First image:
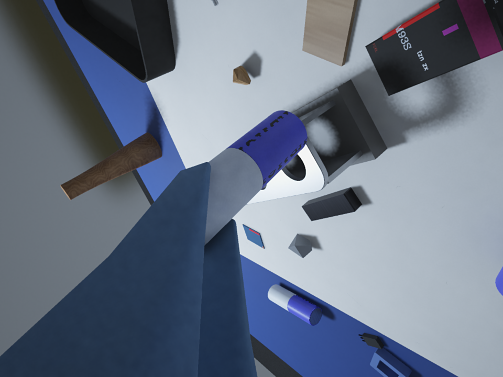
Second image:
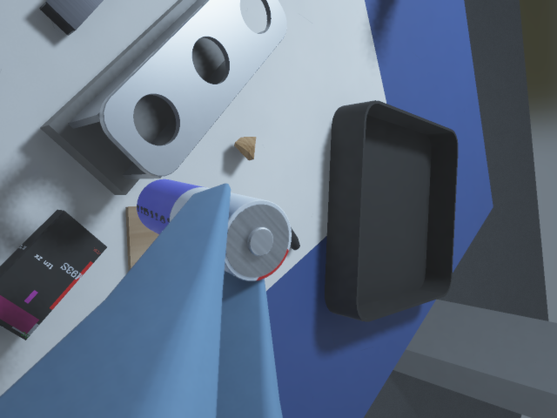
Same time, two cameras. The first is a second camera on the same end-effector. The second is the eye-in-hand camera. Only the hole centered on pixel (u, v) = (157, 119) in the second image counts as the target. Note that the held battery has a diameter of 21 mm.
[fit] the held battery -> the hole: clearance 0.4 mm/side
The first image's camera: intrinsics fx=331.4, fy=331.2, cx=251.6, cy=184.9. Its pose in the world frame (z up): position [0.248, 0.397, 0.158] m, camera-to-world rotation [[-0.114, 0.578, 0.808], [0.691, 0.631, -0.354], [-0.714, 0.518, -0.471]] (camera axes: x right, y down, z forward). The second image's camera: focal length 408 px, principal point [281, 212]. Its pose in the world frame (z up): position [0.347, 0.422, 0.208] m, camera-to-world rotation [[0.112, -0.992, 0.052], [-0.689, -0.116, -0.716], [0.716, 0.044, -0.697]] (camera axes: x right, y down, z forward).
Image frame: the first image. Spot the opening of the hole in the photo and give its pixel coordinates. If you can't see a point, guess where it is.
[291, 164]
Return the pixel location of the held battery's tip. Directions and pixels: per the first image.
[286, 131]
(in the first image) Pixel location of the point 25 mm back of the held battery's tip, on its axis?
[255, 159]
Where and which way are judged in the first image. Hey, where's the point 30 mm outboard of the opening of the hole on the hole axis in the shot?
[252, 192]
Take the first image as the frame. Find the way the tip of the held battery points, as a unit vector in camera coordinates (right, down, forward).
[0.57, -0.54, 0.61]
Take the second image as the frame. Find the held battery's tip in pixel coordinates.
[163, 205]
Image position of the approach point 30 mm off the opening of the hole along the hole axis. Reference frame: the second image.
[198, 110]
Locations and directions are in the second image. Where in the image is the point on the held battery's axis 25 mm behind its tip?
[188, 215]
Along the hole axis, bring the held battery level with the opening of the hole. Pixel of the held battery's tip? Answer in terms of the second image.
[144, 204]
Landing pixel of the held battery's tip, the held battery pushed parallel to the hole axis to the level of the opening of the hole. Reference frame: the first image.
[308, 117]
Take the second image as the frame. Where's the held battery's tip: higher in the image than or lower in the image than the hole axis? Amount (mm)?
Lower, 34.6 mm
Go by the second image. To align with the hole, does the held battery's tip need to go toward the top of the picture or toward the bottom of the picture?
Up
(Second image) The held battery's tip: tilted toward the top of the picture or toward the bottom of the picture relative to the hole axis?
Up
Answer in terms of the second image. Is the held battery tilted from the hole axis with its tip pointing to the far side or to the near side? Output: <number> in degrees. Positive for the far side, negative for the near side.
11
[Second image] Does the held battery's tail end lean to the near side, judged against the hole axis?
Yes
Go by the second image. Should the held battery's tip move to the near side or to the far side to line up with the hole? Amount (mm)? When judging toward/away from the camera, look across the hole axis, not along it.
Far side, 10.9 mm
